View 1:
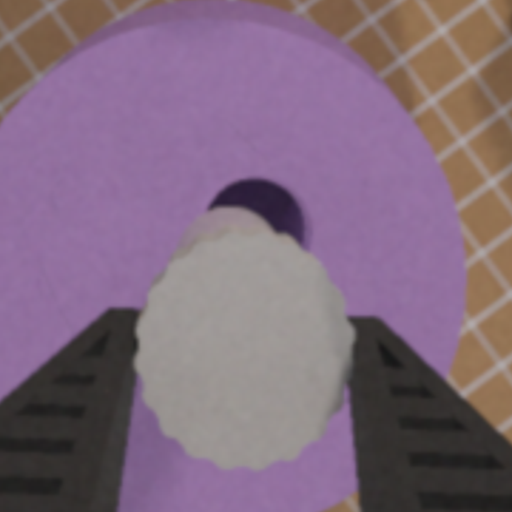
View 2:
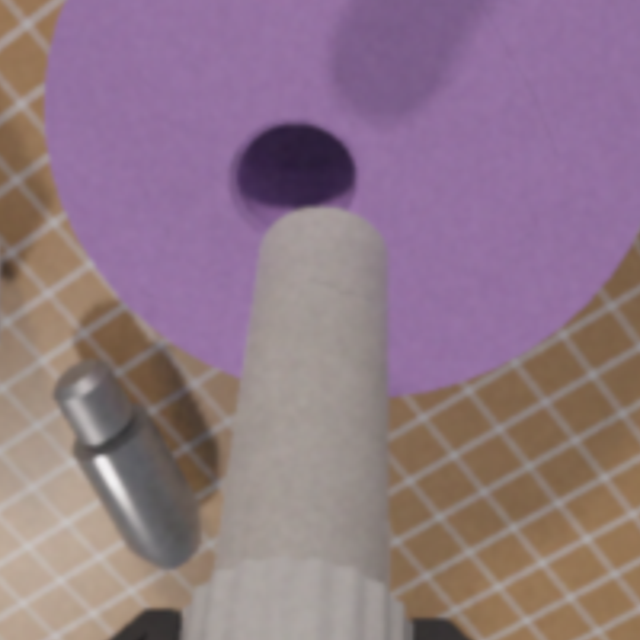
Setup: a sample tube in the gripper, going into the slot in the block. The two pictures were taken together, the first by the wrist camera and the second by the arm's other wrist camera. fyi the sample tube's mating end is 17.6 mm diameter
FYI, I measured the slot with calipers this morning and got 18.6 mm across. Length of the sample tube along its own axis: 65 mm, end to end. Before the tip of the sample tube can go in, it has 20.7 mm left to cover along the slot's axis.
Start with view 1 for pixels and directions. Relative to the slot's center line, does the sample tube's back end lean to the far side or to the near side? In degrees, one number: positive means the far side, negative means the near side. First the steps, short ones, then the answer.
Tip at (228, 264)
50 mm back along its center line: (239, 321)
If it were straight, that would be at (226, 428)
The difference has a component of 101.6 px to the near side
At about 8.94 px/mm, that's 101.6 / 8.94 = 11.4 mm
Its back end leans asin(11.4 / 50) = 13° that way, so its tip points to the far side
Answer: -13
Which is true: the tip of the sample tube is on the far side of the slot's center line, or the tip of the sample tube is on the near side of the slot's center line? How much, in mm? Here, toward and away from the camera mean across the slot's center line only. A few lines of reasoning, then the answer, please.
View 1: tip at (228, 264), slot at (254, 231)
View 2: tip at (324, 254), slot at (296, 182)
Let g be the gap along the axis, d the offset away from view 1's camera, and s the offset to the right in view 1
s ≈ -4.5 mm
In view 1 it looks 4.7 mm out along the axis: 0.32 g + 0.95 d + 0.03 s = 4.7
In view 2 it looks 9.3 mm out along the axis: 0.39 g - 0.91 d + 0.11 s = 9.3
Solving: g = 20.7 mm, d = -1.9 mm
Answer: Near side, 1.9 mm
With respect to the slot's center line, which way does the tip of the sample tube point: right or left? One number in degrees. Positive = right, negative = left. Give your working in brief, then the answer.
Tip at (228, 264)
50 mm back along its center line: (239, 321)
If it were straight, that would be at (226, 428)
The difference has a component of 15.8 px right
At about 8.88 px/mm, that's 15.8 / 8.88 = 1.8 mm
Its back end leans asin(1.8 / 50) = 2° that way, so its tip points left
Answer: -2
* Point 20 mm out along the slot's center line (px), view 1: (256, 273)
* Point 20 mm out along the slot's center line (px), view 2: (291, 240)
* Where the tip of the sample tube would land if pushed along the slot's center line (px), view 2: (326, 193)
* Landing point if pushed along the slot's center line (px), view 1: (229, 221)
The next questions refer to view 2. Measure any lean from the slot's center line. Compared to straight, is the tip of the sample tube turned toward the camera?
Yes
